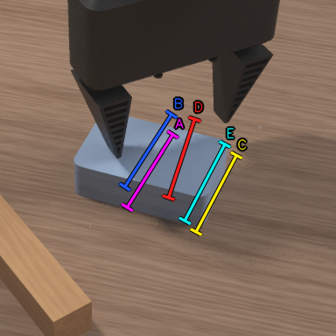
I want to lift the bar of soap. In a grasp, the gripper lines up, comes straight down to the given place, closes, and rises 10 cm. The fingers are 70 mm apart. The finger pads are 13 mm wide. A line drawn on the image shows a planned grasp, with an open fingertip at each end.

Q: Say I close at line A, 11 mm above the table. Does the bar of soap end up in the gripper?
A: Yes
